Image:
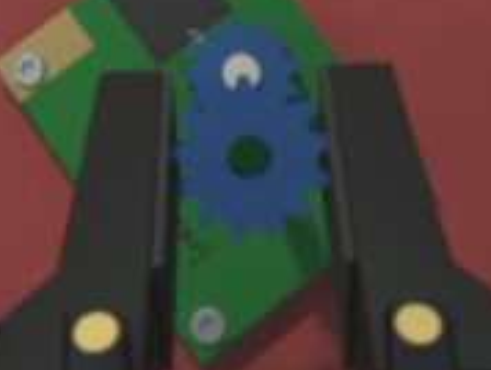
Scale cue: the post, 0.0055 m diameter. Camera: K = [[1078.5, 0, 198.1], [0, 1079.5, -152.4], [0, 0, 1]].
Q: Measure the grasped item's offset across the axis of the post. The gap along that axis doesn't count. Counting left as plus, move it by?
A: 1.0 mm
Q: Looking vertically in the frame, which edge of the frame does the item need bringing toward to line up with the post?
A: The top edge
